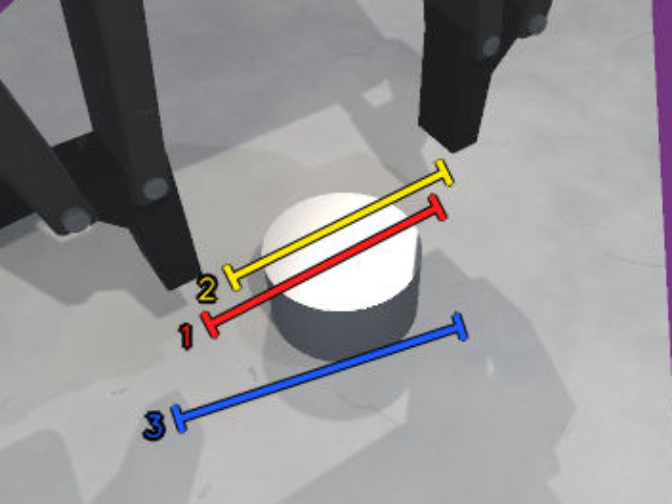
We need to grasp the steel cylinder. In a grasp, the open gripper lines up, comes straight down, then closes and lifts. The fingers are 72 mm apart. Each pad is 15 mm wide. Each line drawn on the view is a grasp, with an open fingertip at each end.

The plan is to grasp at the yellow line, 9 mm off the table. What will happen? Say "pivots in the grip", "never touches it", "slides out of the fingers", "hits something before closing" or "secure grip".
slides out of the fingers
